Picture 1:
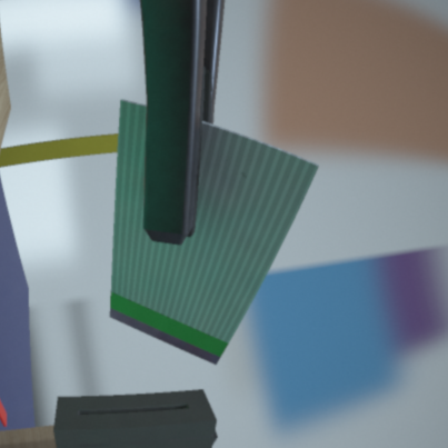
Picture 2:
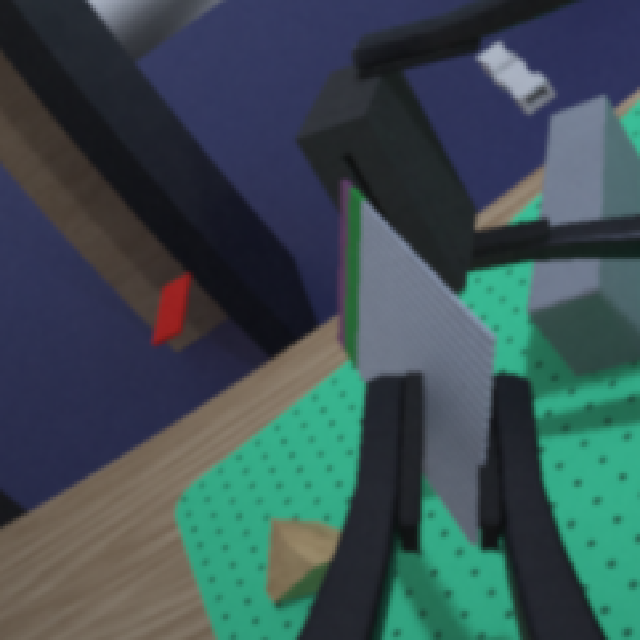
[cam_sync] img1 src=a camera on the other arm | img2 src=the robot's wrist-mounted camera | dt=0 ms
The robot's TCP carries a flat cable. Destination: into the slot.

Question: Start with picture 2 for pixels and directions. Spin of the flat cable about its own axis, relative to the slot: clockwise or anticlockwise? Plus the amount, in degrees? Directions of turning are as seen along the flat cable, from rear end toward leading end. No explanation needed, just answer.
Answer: 30° clockwise

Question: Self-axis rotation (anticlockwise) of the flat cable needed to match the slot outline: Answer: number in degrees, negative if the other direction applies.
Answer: 30

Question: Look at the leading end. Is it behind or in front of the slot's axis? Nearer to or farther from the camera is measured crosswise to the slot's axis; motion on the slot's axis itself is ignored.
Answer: in front

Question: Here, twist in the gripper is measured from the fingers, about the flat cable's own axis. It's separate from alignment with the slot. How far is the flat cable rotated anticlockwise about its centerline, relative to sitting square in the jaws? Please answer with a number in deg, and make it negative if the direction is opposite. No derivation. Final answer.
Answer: -4

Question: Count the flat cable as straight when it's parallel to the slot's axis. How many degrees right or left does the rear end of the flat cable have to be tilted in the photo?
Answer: 23° left.

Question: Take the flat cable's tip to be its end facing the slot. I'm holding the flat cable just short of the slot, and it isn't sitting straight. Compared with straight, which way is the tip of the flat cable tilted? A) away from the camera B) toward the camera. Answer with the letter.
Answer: A

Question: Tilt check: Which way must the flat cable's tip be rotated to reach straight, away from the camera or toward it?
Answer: The tip must be rotated 24° toward the camera.
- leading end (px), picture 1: (162, 339)
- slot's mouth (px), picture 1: (134, 409)
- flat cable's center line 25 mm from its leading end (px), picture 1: (181, 269)
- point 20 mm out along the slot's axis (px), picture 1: (134, 342)
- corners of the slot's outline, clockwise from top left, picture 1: (79, 410), (186, 404), (188, 407), (79, 413)
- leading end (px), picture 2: (341, 263)
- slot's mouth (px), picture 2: (382, 219)
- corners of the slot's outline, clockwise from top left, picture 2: (342, 158), (349, 155), (421, 276), (413, 278)
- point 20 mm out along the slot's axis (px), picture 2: (360, 291)
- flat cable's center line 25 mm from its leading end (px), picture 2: (394, 334)
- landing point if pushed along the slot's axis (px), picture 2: (367, 190)
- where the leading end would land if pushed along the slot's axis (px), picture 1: (159, 408)
